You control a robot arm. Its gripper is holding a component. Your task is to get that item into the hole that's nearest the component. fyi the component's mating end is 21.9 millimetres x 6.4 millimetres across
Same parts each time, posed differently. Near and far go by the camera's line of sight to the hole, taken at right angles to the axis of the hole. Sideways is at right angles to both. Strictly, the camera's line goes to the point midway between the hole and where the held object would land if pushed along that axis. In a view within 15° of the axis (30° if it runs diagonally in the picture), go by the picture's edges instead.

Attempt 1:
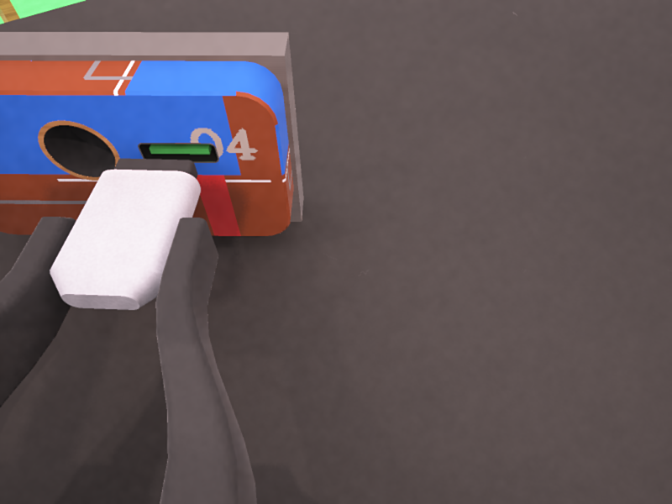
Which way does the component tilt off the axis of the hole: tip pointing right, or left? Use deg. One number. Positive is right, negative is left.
1
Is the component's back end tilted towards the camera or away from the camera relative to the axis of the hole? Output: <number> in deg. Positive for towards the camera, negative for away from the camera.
-2
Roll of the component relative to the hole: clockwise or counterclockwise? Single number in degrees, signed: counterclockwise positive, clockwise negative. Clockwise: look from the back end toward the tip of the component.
0
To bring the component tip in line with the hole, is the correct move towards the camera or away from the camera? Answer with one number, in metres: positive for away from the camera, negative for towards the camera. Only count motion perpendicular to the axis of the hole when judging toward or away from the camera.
-0.003
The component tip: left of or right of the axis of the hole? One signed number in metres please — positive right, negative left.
-0.004
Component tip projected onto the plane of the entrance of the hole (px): (163, 155)

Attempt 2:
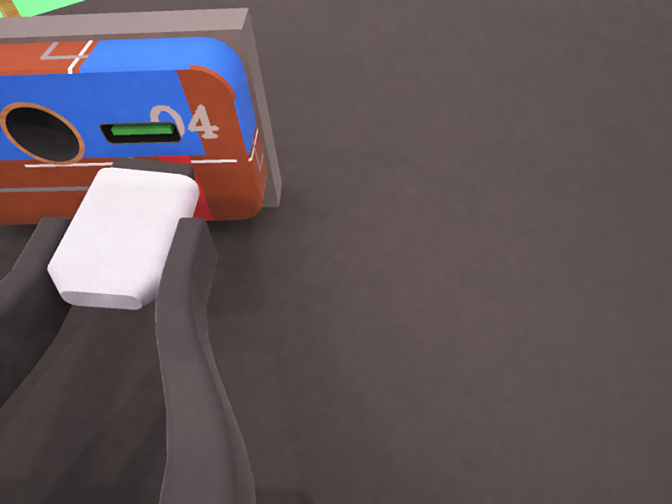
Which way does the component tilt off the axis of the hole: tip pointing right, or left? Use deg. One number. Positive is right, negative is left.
0
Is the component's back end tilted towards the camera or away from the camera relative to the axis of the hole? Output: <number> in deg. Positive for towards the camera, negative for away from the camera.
0
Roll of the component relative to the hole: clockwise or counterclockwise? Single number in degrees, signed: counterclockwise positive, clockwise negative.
-10
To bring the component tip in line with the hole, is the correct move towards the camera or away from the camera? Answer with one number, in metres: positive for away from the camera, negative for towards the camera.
-0.002
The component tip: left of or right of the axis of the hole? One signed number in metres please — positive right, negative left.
0.007
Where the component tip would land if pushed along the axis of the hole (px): (163, 150)

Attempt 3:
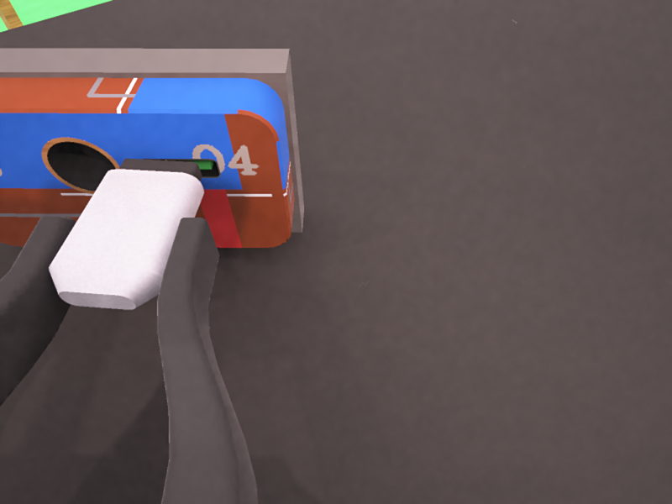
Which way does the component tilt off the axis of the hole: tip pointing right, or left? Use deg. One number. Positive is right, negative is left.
4
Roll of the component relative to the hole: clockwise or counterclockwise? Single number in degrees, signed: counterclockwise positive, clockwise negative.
0
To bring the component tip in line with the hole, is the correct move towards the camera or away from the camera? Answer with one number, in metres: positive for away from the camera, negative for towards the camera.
0.000
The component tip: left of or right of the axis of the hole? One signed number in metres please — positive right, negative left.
-0.004
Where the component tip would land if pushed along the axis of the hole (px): (166, 162)

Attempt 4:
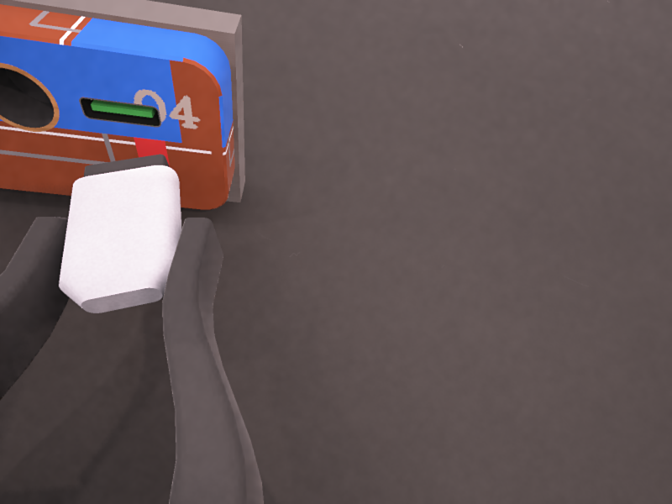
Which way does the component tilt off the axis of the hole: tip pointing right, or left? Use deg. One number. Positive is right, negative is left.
-14
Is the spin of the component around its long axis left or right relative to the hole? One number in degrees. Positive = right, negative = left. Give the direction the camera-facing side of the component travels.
-9
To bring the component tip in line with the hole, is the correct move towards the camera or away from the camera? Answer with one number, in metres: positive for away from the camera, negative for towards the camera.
-0.002
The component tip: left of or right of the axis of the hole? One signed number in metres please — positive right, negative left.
0.008
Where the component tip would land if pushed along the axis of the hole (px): (146, 132)

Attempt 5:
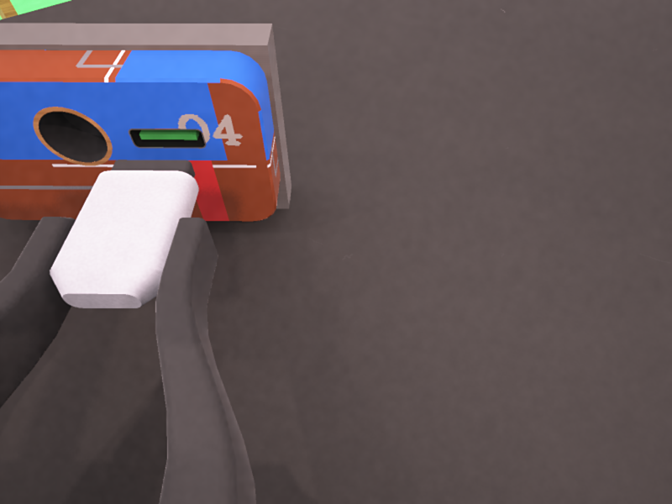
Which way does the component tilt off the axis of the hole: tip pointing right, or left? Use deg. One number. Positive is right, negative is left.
0
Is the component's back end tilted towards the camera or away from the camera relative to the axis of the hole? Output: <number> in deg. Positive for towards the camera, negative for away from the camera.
0
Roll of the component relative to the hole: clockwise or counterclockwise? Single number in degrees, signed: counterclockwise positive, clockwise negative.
0
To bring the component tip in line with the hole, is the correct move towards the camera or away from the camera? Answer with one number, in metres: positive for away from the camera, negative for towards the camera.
0.000
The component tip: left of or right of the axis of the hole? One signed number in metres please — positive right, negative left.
0.000
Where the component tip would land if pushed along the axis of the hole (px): (167, 138)
